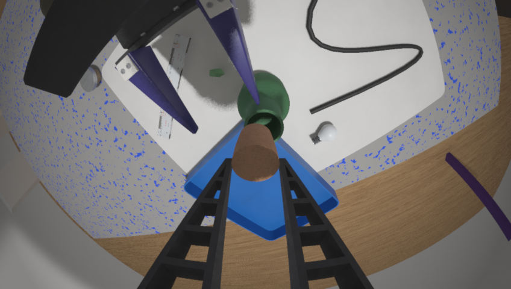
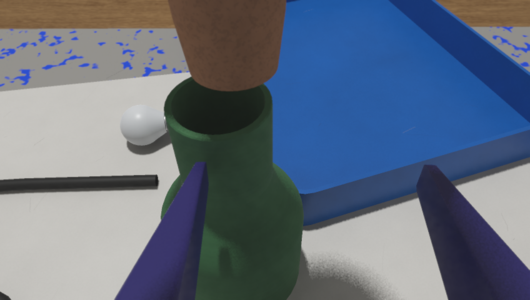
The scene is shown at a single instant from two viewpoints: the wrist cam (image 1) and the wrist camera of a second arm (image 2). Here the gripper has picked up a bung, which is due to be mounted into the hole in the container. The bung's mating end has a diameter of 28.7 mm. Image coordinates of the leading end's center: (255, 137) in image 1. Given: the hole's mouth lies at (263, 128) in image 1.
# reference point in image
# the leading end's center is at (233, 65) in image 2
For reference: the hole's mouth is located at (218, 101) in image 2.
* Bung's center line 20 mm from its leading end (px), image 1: (255, 153)
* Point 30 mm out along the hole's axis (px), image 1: (264, 147)
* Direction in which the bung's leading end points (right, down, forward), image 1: [0.00, -0.55, 0.83]
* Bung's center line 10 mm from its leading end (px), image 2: (231, 32)
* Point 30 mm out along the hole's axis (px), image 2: (206, 12)
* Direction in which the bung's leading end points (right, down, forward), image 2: [0.03, 0.72, 0.69]
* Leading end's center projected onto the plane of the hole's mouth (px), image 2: (237, 106)
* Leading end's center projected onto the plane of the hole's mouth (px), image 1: (256, 128)
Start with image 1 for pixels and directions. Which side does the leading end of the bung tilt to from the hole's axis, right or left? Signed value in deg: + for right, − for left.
-2
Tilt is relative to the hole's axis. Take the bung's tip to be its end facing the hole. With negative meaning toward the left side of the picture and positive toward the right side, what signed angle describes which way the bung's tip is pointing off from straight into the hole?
-2°
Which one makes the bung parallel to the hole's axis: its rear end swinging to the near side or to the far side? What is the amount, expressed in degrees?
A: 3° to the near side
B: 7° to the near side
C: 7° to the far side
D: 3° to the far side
A
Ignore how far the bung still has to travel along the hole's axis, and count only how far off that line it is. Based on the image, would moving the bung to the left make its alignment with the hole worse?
Yes
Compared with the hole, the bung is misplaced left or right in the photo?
Left
